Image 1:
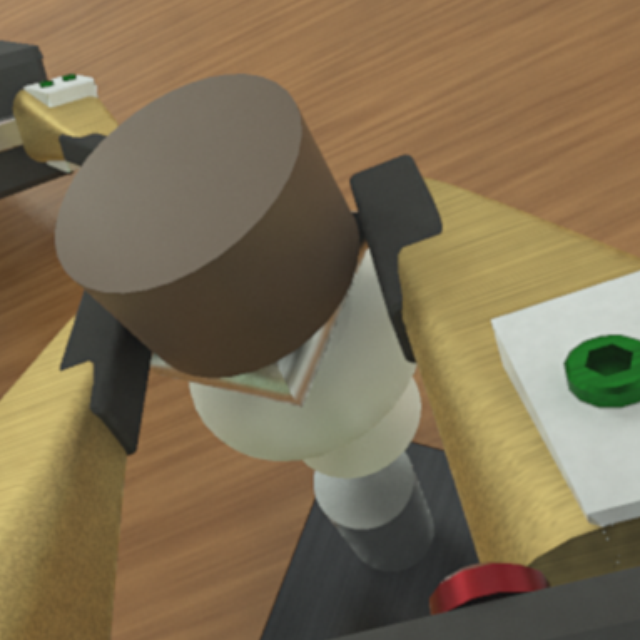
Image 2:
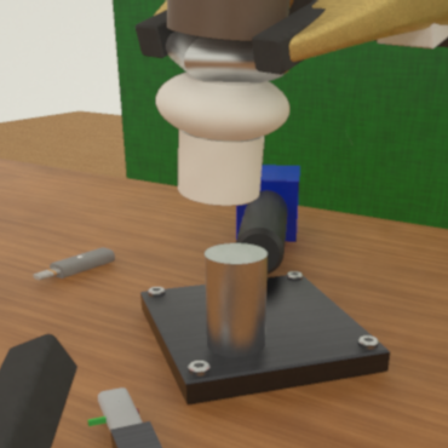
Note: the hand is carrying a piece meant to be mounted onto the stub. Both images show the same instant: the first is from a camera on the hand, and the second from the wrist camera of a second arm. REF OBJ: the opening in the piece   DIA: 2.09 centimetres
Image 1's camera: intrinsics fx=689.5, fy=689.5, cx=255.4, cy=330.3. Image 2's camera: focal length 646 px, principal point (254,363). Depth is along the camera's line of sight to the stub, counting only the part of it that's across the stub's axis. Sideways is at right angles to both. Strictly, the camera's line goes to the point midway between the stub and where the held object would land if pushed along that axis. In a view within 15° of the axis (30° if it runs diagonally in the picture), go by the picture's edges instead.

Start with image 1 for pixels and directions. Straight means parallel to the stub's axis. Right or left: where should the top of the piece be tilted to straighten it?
right
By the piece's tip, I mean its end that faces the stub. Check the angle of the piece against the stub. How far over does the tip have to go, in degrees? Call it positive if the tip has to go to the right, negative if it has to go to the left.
-6°
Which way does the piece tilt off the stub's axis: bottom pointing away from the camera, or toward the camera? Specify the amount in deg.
Toward, 3°
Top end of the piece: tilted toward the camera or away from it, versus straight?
Away
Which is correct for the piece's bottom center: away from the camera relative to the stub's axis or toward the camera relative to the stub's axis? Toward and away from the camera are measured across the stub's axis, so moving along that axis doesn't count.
Away
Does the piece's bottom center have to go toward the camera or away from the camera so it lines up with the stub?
Toward
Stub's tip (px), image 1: (362,478)
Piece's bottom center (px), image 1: (353,413)
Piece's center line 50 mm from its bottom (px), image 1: (216,234)
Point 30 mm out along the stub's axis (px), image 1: (324,411)
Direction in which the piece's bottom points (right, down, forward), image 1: [0.43, 0.51, 0.74]
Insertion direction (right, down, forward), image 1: [0.32, 0.53, 0.79]
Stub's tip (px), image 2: (235,253)
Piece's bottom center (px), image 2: (218,191)
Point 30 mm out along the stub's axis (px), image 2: (235,152)
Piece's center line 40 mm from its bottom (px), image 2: (226,40)
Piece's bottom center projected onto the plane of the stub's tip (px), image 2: (219,254)
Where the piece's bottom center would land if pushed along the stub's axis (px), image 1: (374,456)
